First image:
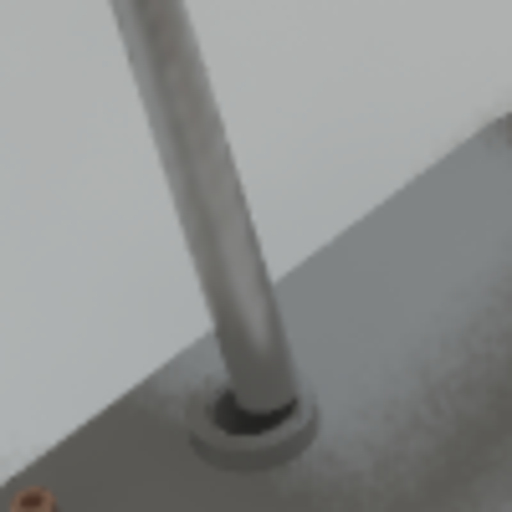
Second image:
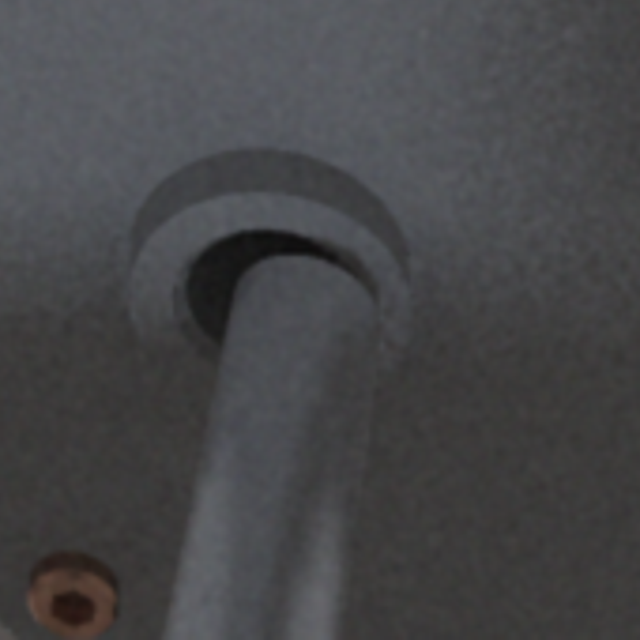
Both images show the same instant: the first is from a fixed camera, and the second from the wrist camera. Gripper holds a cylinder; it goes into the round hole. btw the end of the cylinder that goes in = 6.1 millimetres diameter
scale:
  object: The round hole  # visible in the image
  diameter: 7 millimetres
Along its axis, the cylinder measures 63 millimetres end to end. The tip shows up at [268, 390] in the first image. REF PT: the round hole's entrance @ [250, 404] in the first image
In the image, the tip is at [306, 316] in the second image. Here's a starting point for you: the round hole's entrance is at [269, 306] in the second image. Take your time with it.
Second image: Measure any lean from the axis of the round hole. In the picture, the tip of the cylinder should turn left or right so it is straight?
left
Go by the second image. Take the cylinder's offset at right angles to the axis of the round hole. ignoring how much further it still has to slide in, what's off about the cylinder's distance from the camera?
it's too close
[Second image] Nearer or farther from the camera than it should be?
nearer
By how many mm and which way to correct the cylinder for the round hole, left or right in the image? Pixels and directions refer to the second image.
2 mm left
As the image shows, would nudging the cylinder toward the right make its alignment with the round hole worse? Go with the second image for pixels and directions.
Yes
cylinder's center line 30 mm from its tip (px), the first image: [182, 113]
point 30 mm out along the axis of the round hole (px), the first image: [200, 145]
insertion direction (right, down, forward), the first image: [0.12, 0.74, 0.66]
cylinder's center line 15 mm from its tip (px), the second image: [256, 610]
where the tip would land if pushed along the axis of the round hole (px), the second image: [305, 288]
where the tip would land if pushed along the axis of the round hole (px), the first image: [271, 403]
